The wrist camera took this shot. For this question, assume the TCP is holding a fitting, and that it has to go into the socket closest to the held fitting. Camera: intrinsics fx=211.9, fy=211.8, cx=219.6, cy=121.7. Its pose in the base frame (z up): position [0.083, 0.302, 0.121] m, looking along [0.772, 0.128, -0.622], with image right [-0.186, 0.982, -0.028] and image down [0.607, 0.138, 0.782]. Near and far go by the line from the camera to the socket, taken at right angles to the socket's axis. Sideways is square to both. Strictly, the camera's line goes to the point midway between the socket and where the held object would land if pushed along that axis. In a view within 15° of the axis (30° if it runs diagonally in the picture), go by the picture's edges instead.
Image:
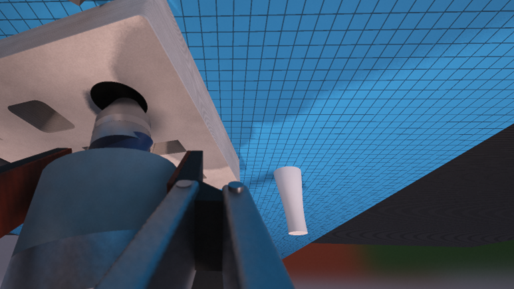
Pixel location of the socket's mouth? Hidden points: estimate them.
[119, 102]
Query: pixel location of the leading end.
[126, 106]
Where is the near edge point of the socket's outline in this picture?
[126, 85]
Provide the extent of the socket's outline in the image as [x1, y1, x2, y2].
[90, 81, 147, 119]
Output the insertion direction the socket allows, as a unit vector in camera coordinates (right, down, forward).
[0.03, -0.78, 0.62]
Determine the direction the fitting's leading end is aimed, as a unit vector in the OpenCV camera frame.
[-0.19, -0.76, 0.62]
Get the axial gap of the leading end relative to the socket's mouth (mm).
2
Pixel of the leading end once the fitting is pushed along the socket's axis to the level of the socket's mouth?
[127, 104]
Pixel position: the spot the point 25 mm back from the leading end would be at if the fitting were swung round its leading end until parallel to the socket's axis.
[112, 140]
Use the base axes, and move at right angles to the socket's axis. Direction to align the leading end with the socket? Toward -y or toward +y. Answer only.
-y
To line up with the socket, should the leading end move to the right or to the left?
left
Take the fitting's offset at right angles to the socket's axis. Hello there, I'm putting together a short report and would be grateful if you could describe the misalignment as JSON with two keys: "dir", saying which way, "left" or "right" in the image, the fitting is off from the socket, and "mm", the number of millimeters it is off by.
{"dir": "right", "mm": 4}
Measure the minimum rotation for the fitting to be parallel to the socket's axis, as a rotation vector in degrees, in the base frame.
[12, 3, 0]
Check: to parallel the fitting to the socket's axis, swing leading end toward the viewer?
yes
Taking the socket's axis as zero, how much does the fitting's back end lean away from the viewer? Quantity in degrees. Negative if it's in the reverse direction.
-7.3
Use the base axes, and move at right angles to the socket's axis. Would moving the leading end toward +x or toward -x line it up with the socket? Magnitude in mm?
1 mm -x
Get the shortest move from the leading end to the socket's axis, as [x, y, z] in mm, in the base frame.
[-1.3, -4.2, 0.0]
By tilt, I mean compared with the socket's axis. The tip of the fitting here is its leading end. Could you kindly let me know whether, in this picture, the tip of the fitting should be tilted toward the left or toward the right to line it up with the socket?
The tip should be tilted toward the right.
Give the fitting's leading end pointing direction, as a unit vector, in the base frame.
[0.05, -0.21, -0.98]
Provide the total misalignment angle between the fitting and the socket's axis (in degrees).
12.5
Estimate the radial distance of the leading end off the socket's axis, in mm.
4
